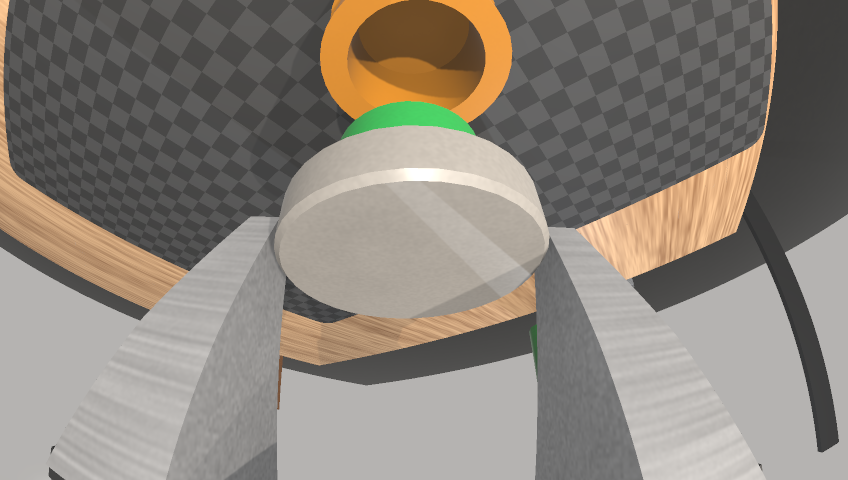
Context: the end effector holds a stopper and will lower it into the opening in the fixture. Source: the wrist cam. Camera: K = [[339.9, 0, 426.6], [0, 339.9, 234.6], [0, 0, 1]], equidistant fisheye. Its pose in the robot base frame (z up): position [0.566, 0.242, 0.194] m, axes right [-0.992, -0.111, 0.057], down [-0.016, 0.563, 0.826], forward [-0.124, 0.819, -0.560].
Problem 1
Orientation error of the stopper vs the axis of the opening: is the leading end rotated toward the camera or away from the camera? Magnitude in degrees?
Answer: 0.0 degrees
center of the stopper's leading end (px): [408, 160]
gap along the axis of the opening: 22.2 mm
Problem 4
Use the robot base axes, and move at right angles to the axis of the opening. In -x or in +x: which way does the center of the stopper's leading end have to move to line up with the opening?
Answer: -x
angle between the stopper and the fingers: 4.3 degrees
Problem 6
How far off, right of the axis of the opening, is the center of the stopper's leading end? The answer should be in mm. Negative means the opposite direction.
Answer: -2.7
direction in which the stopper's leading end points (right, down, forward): [-0.06, -0.83, 0.56]
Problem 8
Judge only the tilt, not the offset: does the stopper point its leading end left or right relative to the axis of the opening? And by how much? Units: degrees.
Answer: 0.0 degrees
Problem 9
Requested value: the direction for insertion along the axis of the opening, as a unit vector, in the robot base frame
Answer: [0.00, 0.00, -1.00]
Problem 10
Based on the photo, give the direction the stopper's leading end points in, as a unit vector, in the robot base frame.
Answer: [0.00, 0.00, -1.00]
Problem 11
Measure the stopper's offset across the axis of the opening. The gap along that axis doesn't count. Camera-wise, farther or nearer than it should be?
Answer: Farther
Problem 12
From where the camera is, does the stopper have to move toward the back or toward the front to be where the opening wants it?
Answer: front
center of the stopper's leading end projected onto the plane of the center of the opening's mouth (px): [407, 101]
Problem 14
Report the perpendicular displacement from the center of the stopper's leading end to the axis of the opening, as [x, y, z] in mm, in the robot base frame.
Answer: [-1.4, -11.1, 0.0]
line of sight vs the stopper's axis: 43.3 degrees
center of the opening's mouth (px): [416, 64]
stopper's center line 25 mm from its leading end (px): [412, 267]
